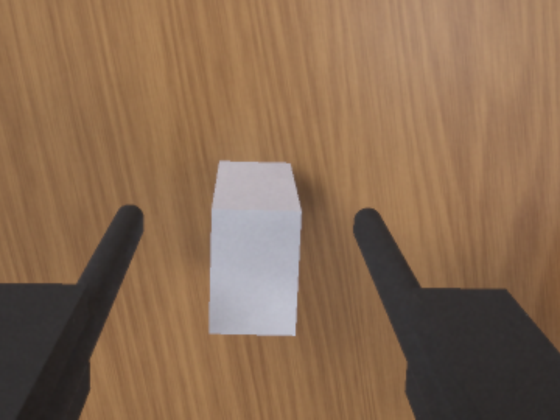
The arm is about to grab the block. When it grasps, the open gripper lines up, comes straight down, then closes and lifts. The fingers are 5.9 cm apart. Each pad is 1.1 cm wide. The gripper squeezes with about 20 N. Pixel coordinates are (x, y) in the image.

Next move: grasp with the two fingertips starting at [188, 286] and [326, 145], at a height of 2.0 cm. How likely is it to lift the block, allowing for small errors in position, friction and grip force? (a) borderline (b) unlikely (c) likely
a
